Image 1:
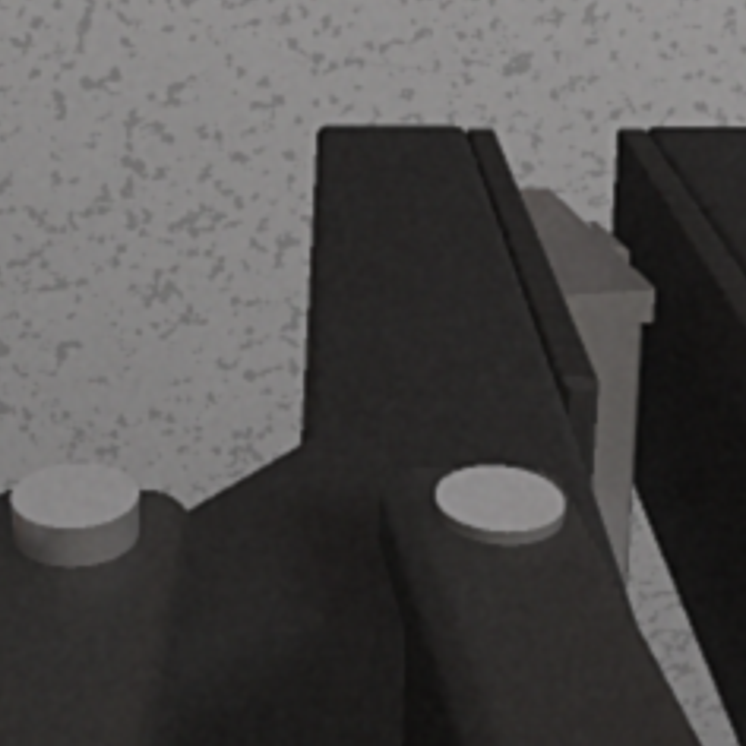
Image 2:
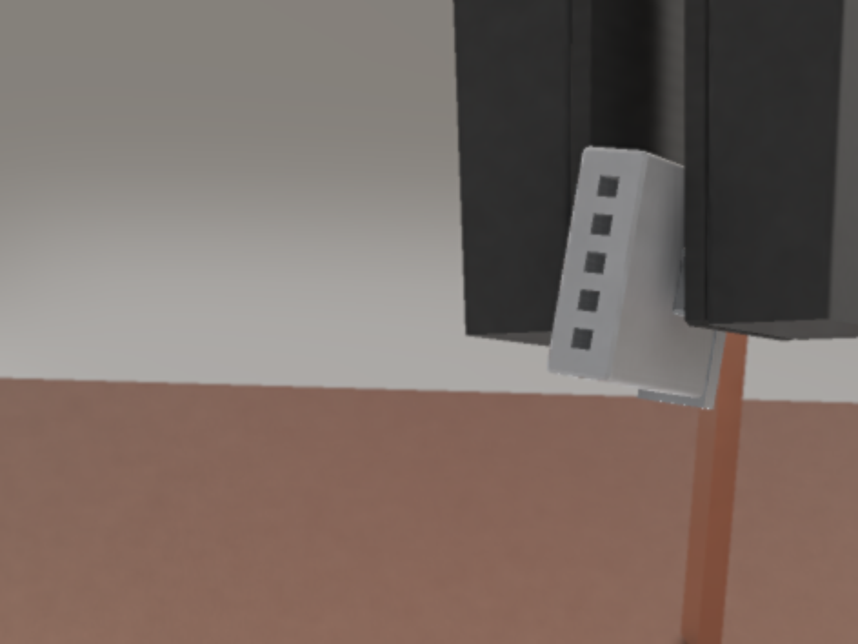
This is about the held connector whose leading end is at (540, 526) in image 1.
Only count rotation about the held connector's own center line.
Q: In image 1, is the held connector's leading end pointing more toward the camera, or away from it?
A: Away
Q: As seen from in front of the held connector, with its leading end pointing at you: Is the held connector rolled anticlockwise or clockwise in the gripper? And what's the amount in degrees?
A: 9° clockwise
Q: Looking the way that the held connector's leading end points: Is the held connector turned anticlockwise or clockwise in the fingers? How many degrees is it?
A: 9° anticlockwise
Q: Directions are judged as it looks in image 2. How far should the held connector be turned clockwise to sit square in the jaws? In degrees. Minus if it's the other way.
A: -9
